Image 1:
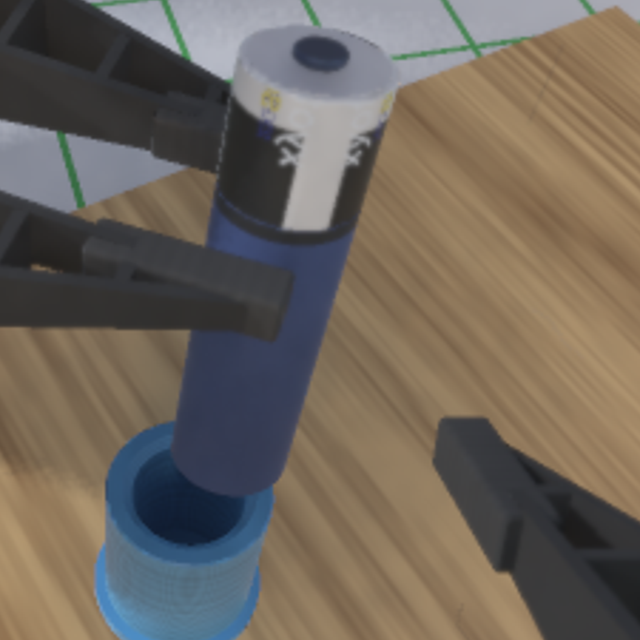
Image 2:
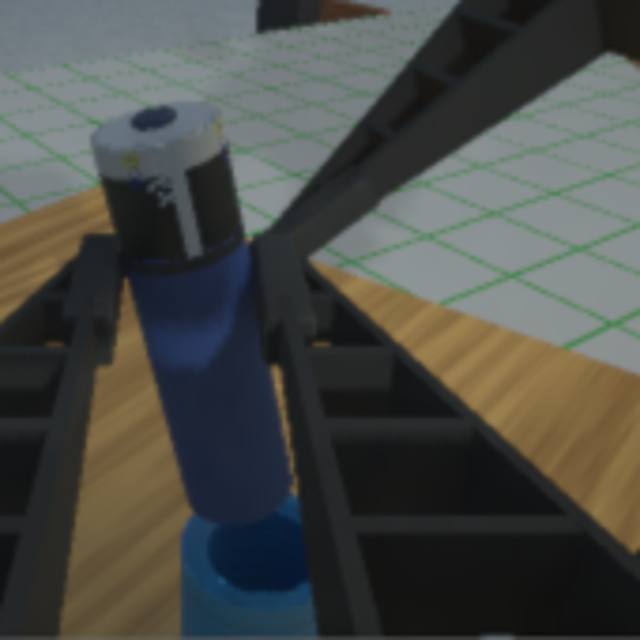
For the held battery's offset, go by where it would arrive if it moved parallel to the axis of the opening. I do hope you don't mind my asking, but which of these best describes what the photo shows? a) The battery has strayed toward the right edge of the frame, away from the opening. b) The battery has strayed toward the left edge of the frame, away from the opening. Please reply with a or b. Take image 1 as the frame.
a

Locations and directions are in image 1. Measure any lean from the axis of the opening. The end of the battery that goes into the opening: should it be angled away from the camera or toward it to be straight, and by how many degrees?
Away from the camera, 12°

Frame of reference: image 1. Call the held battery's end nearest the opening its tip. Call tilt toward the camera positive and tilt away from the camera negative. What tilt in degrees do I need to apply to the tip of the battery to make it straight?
-12°

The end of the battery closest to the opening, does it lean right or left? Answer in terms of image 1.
It leans left.

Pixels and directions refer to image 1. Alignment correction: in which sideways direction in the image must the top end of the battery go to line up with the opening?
Left

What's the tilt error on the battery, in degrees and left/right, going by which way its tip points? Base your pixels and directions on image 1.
2° left

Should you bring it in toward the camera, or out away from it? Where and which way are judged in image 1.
In toward the camera
